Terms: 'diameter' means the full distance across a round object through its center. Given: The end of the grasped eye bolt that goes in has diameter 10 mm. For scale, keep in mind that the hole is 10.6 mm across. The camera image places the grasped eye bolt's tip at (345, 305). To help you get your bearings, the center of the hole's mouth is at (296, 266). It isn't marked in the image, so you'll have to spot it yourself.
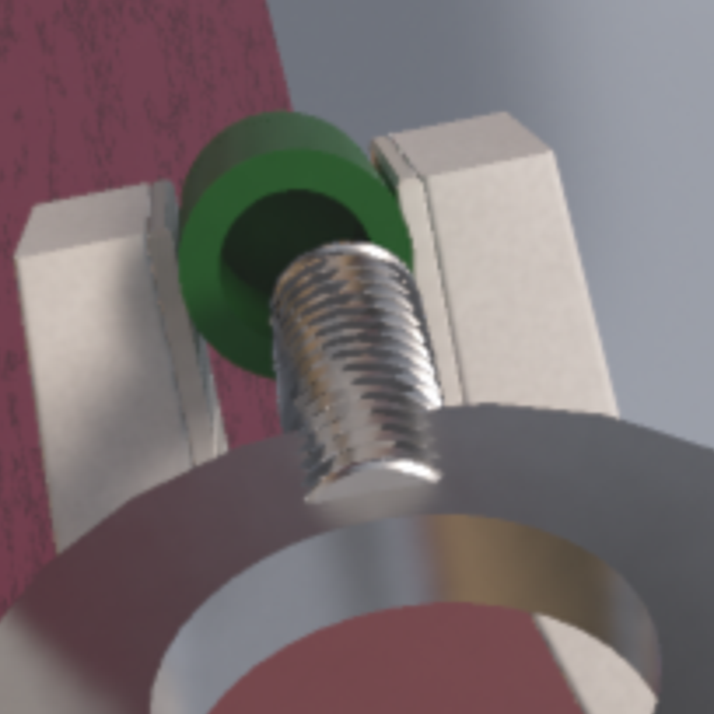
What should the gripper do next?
Tilt the grasped eye bolt's tail end 19.4° toward the top of the picture, pivoting on its leading end. Shift the grasped eye bolt 2.8 mm to the left and 1.3 mm toward the top of the picture. Then guide it straight in.
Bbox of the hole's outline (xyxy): [218, 189, 374, 343]
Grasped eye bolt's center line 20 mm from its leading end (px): (373, 485)
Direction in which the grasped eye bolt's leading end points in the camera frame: [-0.04, -0.49, 0.87]
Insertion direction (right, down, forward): [-0.03, -0.17, 0.98]
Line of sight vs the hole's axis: 10.7°
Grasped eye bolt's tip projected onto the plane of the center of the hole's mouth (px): (338, 285)
